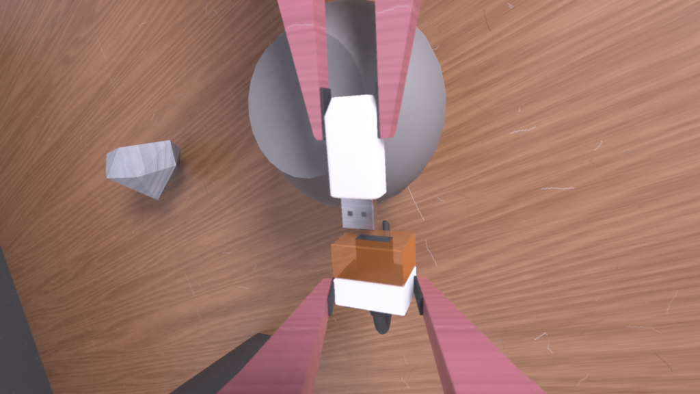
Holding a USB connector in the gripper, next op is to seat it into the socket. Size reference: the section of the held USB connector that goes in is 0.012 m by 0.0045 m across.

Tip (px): (360, 227)
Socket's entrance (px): (373, 238)
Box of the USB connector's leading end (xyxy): [342, 224, 378, 230]
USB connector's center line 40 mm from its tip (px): (353, 113)
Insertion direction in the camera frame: [0.06, 0.97, 0.24]
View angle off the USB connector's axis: 71.3°
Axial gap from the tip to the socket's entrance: 3.6 mm
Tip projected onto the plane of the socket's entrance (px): (360, 236)
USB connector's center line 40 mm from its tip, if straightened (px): (353, 113)

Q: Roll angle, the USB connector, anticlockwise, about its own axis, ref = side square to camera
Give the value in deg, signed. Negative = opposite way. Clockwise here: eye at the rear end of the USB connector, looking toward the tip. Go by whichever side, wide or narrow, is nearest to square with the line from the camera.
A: -22.8

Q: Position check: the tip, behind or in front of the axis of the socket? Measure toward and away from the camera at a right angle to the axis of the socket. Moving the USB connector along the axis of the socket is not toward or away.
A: Behind

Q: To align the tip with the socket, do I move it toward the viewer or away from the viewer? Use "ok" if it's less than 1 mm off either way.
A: Toward
